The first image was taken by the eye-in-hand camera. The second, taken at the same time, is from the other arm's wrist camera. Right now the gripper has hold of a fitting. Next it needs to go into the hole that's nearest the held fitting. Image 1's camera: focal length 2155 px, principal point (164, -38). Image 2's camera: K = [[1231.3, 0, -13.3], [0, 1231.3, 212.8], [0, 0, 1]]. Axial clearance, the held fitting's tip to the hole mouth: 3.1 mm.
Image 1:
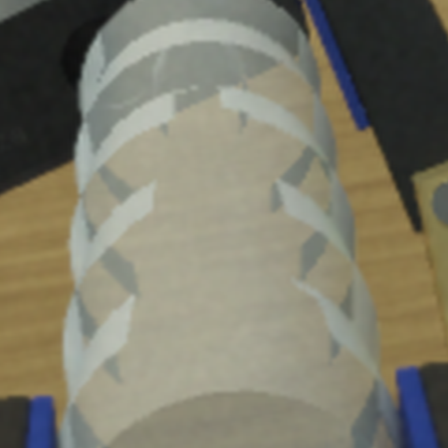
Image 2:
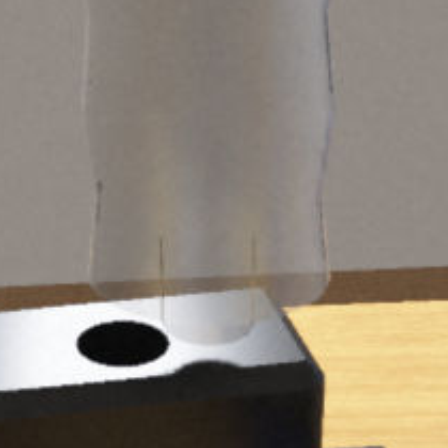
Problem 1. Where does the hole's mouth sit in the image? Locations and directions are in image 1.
(109, 62)

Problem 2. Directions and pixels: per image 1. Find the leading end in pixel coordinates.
(199, 74)

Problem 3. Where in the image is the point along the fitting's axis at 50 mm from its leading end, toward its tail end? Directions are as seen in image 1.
(220, 333)

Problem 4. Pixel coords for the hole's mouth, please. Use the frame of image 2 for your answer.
(122, 343)

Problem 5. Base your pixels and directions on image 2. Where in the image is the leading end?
(207, 324)

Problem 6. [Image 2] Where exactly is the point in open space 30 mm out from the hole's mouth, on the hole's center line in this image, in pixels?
(114, 31)

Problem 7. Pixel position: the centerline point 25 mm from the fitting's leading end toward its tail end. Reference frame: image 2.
(206, 54)

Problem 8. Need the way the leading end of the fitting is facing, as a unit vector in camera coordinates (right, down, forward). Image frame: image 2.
[0.07, 0.92, 0.38]

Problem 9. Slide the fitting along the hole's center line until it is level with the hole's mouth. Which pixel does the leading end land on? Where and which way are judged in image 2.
(207, 354)

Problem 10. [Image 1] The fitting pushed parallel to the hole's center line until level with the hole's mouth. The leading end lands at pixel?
(197, 61)

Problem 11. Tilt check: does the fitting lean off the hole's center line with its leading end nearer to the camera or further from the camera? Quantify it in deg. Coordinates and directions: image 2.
nearer, 2°

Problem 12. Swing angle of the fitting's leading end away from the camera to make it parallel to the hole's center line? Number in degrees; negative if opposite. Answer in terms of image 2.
2

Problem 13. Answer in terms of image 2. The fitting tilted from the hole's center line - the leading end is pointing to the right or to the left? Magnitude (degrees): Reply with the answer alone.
right, 1°

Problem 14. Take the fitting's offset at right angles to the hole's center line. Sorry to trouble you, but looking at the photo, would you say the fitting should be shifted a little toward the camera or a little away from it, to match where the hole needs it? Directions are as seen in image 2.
away

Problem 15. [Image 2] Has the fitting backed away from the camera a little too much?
No
